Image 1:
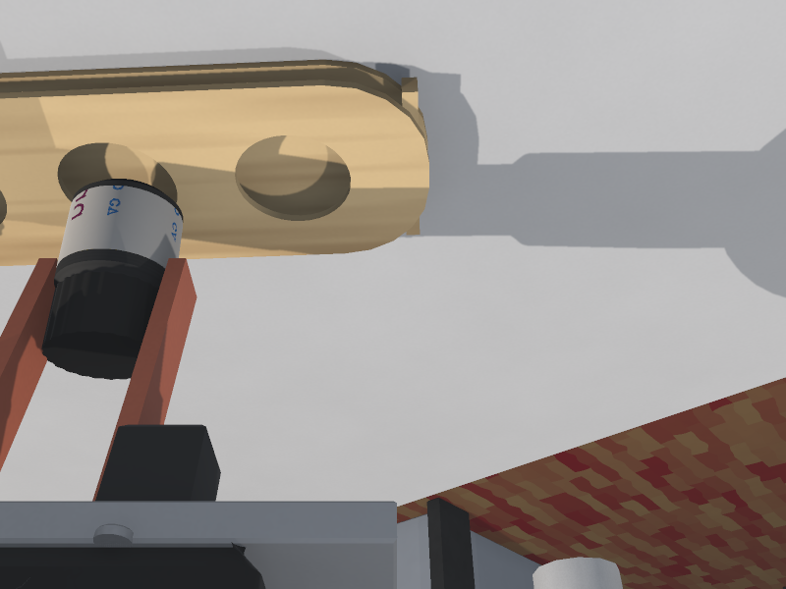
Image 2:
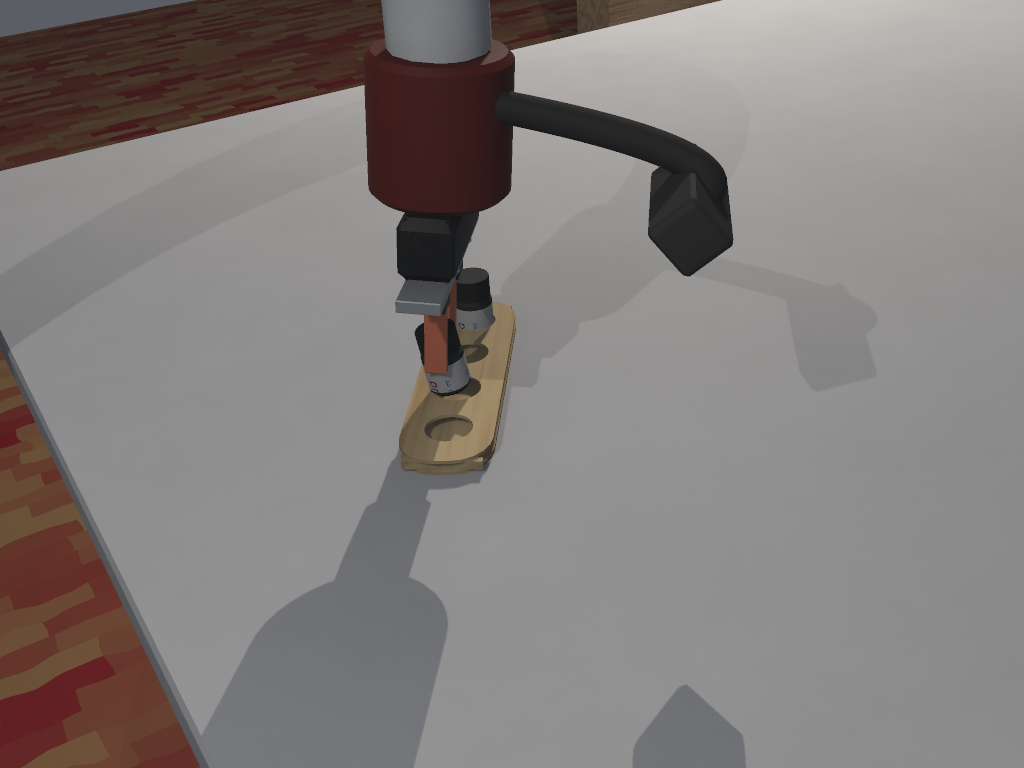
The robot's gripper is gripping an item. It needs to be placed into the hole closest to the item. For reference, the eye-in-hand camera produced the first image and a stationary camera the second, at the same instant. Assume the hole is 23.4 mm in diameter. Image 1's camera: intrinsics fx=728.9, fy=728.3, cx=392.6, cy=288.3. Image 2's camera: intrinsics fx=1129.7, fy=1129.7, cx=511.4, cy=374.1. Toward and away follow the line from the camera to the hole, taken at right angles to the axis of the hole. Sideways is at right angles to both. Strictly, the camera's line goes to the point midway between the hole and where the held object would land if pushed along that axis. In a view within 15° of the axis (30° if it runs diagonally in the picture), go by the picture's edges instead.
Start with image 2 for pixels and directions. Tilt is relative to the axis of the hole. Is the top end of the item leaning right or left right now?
Left
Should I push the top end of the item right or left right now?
Right
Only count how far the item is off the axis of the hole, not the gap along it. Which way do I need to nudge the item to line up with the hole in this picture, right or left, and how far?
Right, 3.3 mm
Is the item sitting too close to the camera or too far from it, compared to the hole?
Too close
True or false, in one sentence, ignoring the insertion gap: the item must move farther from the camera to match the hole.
True, it must move farther from the camera.
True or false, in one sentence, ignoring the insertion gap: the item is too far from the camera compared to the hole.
False, it is not too far from the camera.
